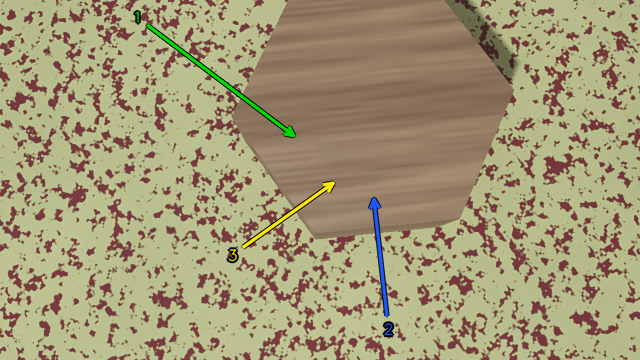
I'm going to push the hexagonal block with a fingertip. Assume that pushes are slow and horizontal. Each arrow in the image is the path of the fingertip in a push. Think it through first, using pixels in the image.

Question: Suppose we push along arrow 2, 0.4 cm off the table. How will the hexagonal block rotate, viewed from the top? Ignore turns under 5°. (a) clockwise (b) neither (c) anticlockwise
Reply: Center of mass: [368, 117]
Path: [386, 315] to [373, 199]
The line of the push goes through the center of mass.
That leaves almost no lever to turn it.
Answer: b
